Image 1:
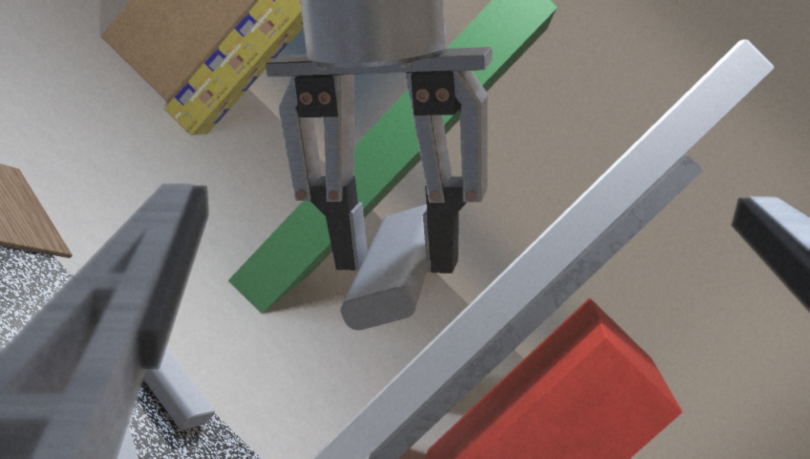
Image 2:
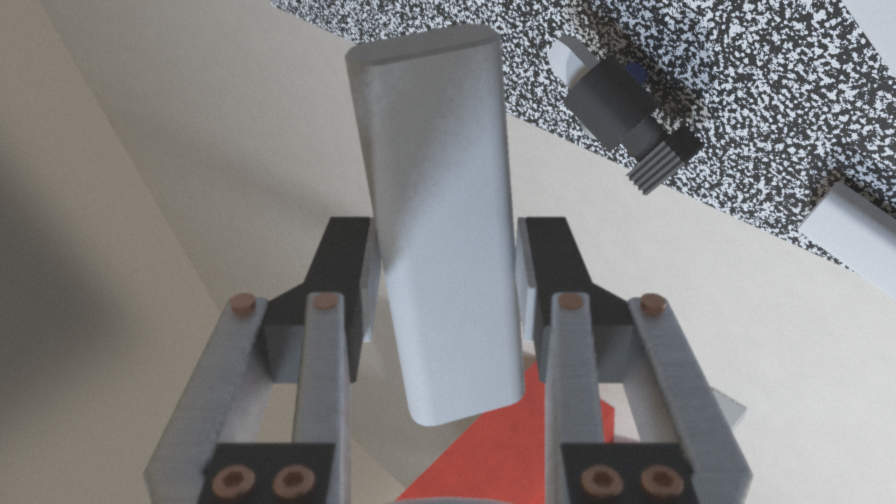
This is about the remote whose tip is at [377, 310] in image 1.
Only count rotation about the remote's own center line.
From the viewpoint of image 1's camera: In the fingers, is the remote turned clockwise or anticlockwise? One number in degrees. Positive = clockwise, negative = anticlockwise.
-16

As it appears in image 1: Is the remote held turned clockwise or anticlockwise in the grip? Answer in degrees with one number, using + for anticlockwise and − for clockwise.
16

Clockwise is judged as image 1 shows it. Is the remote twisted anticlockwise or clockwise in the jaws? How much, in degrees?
anticlockwise, 16°
